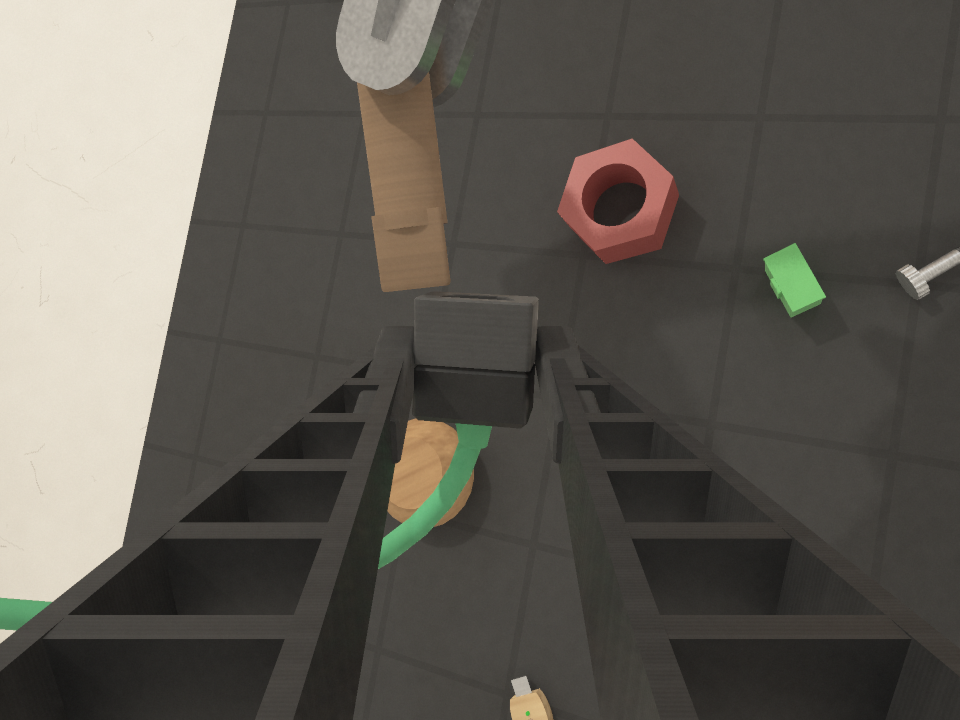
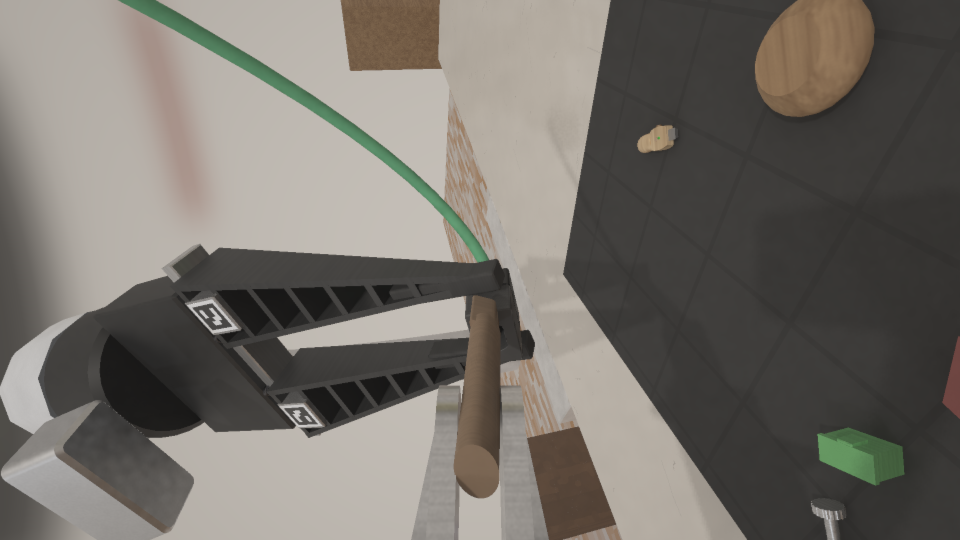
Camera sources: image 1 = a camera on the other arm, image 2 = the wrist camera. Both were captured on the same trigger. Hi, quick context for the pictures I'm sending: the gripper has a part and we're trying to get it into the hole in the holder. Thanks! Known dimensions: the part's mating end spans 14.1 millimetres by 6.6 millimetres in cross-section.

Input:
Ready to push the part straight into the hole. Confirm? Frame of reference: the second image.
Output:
No. Tilt the part's tail end 9° further from the camera, pivoting on its tip. Twist it 4° anticlockwise, as seen from its tail end. Shift the part 2.5 mm to the right and 11.5 mm further from the camera. Then guide it straight in.
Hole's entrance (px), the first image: (478, 296)
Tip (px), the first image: (420, 287)
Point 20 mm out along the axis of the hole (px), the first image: (483, 191)
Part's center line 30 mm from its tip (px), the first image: (399, 130)
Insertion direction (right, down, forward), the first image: [-0.04, 0.98, 0.18]
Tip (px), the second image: (486, 313)
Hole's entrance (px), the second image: (494, 338)
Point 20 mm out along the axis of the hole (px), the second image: (495, 386)
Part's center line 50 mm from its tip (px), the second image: (478, 436)
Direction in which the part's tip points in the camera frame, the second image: [0.05, -0.42, 0.91]
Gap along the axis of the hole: 1.2 mm
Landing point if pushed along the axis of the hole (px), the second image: (486, 310)
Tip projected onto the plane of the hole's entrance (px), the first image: (420, 293)
